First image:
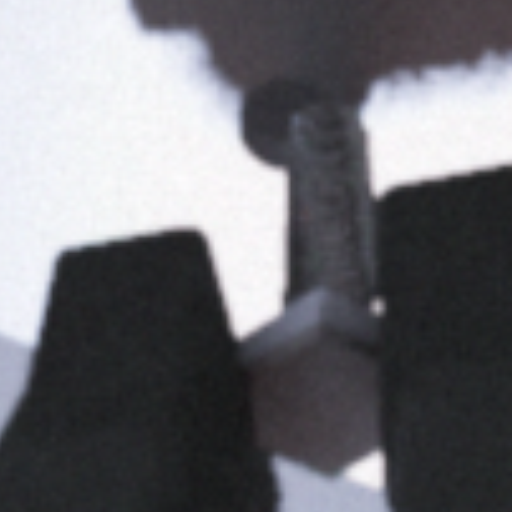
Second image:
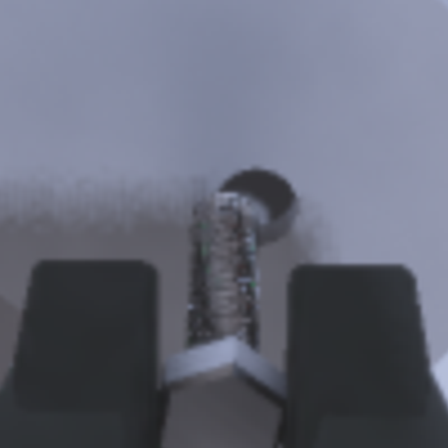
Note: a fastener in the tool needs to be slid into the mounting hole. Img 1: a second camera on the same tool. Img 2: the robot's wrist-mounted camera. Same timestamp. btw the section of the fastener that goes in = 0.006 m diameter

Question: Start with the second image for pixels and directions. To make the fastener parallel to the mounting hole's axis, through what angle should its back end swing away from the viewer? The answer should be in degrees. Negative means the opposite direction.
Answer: -2
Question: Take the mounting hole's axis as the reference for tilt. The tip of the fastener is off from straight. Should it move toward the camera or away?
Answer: away
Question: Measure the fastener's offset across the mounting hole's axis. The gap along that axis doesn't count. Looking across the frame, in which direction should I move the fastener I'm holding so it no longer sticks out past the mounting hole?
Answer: To the right.
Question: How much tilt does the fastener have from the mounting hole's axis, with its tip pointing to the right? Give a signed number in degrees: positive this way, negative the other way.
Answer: 1
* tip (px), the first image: [329, 140]
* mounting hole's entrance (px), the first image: [289, 126]
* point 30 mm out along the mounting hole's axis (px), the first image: [276, 354]
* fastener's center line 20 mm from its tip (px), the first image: [327, 280]
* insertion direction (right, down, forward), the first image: [-0.01, -0.54, 0.84]
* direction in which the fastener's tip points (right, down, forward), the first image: [-0.01, -0.52, 0.86]
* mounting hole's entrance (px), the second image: [256, 207]
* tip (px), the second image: [224, 220]
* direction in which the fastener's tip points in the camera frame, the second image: [-0.01, -0.52, 0.86]
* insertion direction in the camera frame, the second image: [-0.03, -0.49, 0.87]
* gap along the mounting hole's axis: 3.1 mm
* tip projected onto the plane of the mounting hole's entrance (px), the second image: [224, 206]
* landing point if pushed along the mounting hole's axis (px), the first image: [330, 119]
